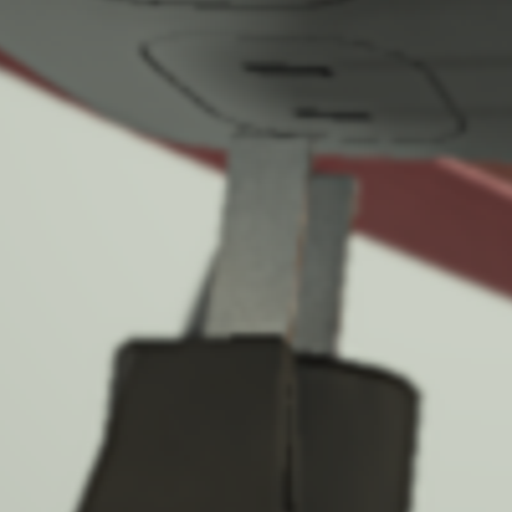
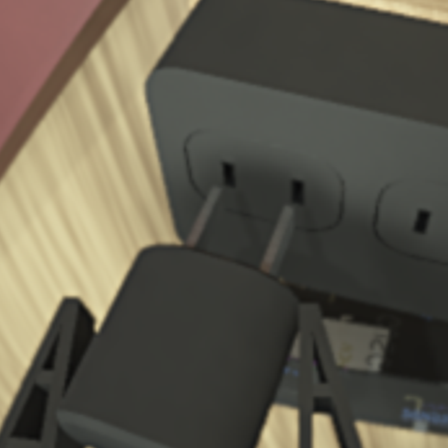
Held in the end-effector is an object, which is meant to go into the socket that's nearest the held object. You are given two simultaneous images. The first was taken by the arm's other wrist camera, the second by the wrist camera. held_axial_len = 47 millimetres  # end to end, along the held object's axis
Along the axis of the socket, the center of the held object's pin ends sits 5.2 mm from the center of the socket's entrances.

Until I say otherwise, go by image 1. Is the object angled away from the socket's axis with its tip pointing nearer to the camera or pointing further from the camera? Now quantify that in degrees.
0°

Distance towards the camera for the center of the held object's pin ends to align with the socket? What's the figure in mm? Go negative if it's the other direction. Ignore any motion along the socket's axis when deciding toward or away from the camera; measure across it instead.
-0.1

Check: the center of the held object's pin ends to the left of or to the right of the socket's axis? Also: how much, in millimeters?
0.3 mm left

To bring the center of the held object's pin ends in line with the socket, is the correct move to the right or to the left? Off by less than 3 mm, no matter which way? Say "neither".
neither
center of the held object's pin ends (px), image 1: [298, 155]
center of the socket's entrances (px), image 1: [310, 93]
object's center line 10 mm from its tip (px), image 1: [283, 278]
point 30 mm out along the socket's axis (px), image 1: [267, 466]
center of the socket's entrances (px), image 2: [263, 183]
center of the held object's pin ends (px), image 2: [254, 206]
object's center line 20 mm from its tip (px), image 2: [212, 304]
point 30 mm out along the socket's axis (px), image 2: [200, 331]
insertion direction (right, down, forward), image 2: [0.28, -0.68, 0.68]
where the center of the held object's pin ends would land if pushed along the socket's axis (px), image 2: [264, 183]
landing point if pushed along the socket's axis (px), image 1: [306, 93]
